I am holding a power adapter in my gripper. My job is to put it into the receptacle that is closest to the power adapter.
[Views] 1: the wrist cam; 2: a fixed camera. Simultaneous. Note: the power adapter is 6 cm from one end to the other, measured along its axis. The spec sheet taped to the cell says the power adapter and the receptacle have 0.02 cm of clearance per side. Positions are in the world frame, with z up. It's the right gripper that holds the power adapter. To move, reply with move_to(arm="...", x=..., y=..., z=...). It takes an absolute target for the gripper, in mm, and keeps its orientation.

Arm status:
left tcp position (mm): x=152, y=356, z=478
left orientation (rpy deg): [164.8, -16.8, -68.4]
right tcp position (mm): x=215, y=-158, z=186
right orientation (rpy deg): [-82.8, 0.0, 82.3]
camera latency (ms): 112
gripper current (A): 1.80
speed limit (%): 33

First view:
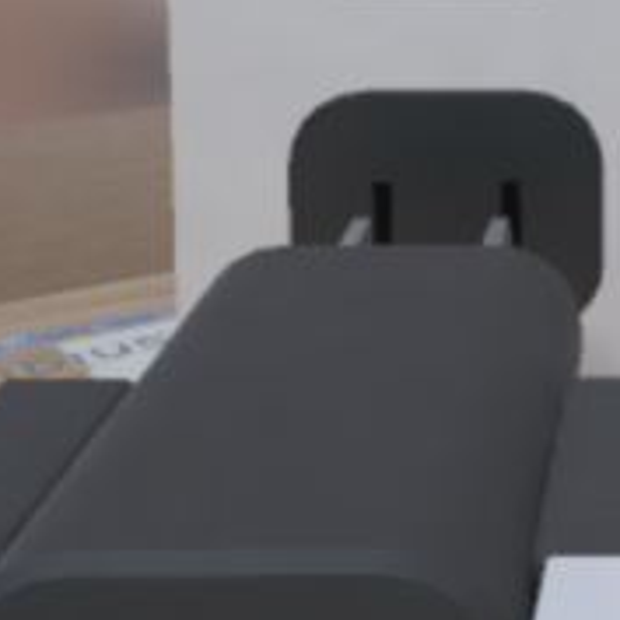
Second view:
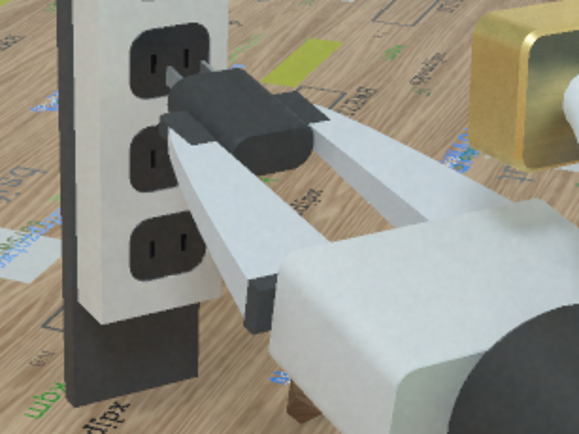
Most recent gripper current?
1.80 A
